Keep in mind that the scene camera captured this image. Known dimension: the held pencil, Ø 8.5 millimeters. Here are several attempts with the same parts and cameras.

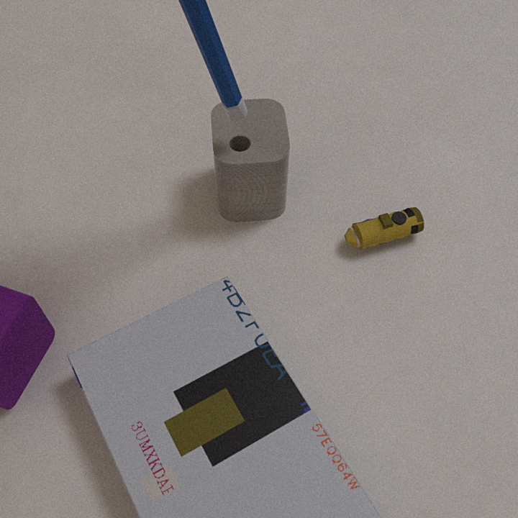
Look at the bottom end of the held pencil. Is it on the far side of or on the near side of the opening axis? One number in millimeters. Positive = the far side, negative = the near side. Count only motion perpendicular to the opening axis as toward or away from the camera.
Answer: 1.5
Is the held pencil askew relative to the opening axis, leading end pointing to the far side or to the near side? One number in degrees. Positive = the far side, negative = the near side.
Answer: 6
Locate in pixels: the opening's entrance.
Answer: [239, 143]
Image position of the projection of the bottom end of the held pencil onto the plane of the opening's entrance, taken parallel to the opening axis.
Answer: [238, 140]
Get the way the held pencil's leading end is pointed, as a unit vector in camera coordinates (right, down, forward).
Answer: [0.22, 0.42, 0.88]
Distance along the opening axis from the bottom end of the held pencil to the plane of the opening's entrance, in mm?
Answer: 15.5 mm

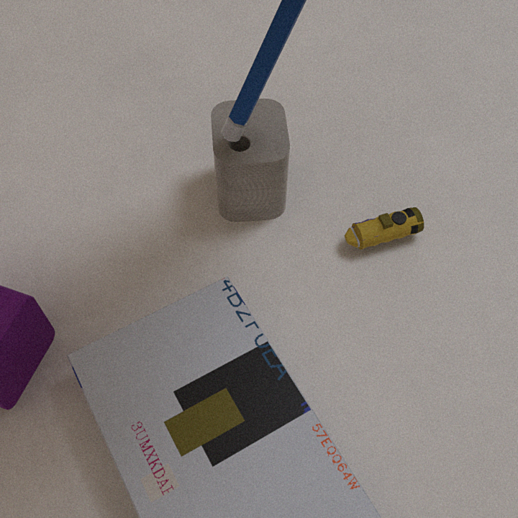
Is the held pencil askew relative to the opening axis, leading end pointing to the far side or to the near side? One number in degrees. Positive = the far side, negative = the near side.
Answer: -9
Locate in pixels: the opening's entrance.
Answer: [239, 143]
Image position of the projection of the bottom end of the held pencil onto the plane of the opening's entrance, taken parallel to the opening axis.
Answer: [230, 143]
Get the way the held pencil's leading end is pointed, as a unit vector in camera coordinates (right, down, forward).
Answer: [-0.39, 0.62, 0.68]
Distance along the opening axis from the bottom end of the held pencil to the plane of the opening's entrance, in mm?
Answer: 4.1 mm

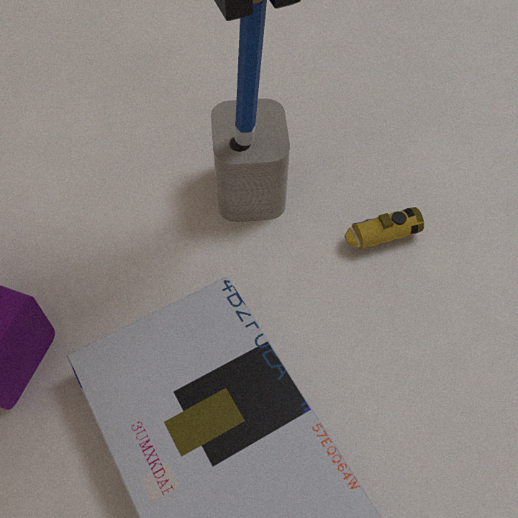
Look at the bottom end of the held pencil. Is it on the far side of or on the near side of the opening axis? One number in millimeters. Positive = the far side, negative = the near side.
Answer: 1.7
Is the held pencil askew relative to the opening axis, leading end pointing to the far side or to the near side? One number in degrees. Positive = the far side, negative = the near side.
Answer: 7
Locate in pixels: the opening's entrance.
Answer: [239, 143]
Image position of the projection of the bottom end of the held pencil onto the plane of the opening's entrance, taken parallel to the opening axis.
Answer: [244, 139]
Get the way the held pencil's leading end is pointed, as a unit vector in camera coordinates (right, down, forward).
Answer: [-0.06, 0.41, 0.91]
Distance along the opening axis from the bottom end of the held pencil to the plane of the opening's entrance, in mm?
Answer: 0.6 mm

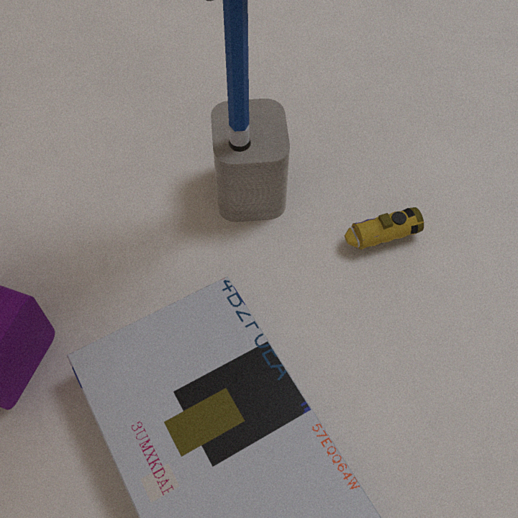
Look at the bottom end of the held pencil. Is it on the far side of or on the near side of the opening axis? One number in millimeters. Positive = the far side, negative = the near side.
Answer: 0.2
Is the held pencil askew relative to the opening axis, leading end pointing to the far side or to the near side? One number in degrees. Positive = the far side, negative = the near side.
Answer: 0
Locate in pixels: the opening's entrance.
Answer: [239, 143]
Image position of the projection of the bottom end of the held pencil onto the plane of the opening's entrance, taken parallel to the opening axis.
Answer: [239, 142]
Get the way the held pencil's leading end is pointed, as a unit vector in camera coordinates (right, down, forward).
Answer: [-0.01, 0.53, 0.85]
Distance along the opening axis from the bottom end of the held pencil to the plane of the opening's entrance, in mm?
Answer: 1.2 mm

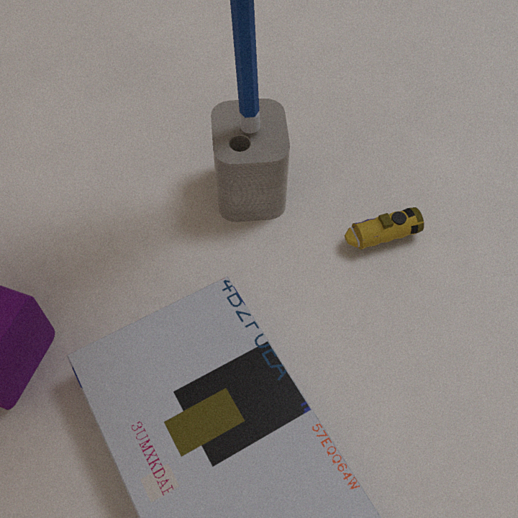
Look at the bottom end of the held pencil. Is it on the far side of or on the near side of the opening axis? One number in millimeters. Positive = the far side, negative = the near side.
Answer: 7.1
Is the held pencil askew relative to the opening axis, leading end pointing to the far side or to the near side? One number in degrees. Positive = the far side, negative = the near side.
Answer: -2
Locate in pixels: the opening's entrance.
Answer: [239, 143]
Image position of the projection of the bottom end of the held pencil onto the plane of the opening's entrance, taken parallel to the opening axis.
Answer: [250, 130]
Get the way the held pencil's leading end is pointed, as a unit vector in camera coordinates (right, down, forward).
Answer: [0.04, 0.56, 0.83]
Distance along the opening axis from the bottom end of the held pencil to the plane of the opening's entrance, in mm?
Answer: 1.6 mm

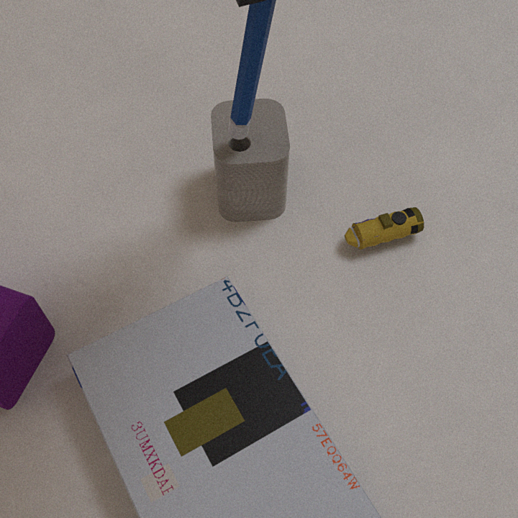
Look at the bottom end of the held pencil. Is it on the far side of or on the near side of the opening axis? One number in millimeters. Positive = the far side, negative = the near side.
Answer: -1.2
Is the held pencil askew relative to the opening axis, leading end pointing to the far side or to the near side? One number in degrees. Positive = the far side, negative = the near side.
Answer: 5
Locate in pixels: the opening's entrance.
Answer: [239, 143]
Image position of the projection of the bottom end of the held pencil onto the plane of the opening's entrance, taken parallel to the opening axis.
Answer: [238, 145]
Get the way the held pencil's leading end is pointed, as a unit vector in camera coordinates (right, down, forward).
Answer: [-0.15, 0.44, 0.88]
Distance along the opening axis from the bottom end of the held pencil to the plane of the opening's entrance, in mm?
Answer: 7.7 mm

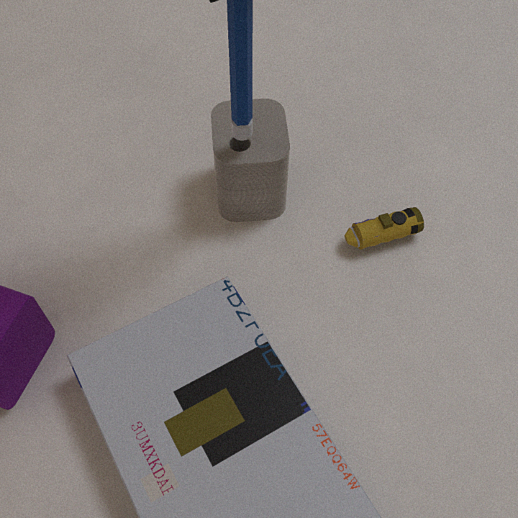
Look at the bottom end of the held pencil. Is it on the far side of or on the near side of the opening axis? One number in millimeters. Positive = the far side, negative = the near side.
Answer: -2.8
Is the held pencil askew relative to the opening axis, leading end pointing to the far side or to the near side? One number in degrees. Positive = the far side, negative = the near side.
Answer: 3
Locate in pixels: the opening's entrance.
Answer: [239, 143]
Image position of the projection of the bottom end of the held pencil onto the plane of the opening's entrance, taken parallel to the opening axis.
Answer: [242, 147]
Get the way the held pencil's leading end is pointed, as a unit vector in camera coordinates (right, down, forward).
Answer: [-0.01, 0.48, 0.88]
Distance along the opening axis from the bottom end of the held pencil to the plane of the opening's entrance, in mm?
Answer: 8.5 mm

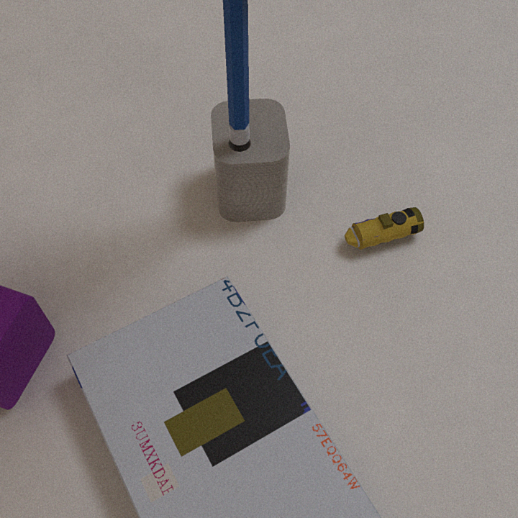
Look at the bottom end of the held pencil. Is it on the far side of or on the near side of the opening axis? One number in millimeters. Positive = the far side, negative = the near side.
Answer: 0.0
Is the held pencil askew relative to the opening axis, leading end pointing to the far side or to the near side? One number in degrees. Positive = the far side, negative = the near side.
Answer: 0
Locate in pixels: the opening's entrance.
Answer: [239, 143]
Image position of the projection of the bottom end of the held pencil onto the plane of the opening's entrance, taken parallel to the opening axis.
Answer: [239, 143]
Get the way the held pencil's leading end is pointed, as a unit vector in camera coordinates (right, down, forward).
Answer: [-0.01, 0.52, 0.85]
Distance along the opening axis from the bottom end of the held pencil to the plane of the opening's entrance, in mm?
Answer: 2.3 mm
